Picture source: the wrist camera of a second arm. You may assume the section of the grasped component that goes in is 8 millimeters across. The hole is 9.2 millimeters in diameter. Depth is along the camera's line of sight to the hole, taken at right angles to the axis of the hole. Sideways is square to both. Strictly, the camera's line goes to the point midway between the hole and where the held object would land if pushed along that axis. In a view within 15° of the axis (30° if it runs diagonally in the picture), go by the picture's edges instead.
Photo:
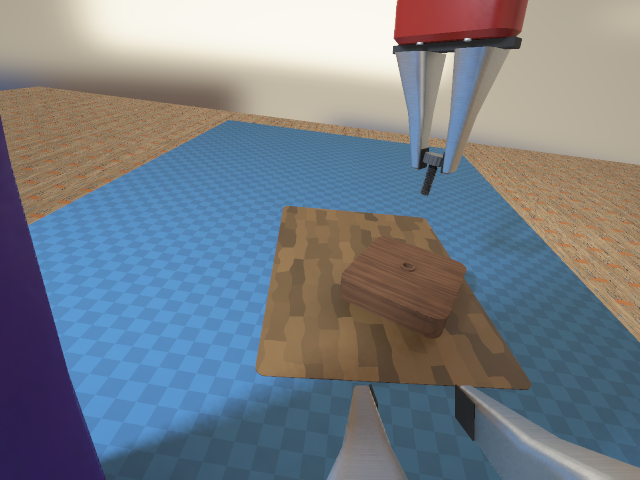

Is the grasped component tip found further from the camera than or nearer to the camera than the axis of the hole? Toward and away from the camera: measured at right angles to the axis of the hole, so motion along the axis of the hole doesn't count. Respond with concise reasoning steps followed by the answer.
Tip at (424, 194), hole at (408, 265)
Gap along the axis ≈ 75.5 mm
Pushed straight in, it lands at (404, 267)
Its miss has a component of 3.1 px nearer to the camera
Scale that way ≈ 0.54 px/mm
Offset = 3.1 / 0.54 = 5.7 mm
Final answer: nearer

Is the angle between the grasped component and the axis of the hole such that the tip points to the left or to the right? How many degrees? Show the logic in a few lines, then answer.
Tip at (424, 194)
30 mm back along its center line: (435, 159)
If it were straight, that would be at (433, 159)
The difference has a component of 1.7 px to the right
At about 1.28 px/mm, that's 1.7 / 1.28 = 1.3 mm
Its tail end leans asin(1.3 / 30) = 2° that way, so its tip points to the left
Final answer: left, 2°

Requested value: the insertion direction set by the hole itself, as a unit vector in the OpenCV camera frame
[-0.10, 0.86, 0.50]

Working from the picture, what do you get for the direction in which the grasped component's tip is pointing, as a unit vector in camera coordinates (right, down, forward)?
[-0.18, 0.89, 0.42]
